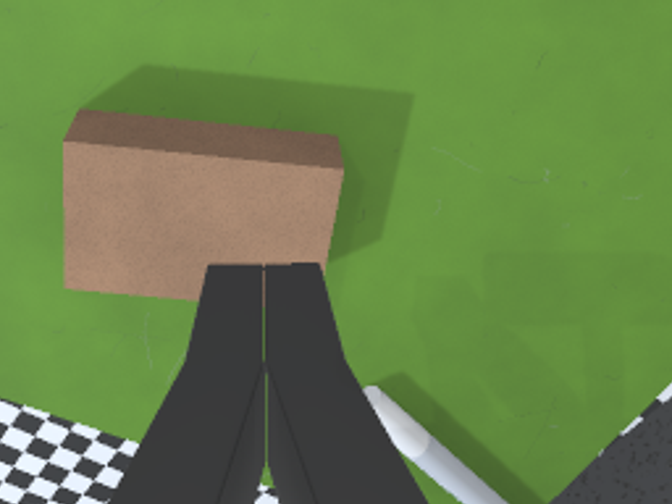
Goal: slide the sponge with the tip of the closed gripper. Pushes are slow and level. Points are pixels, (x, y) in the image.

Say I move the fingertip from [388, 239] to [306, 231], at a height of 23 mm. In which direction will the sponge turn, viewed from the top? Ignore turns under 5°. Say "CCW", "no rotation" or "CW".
no rotation
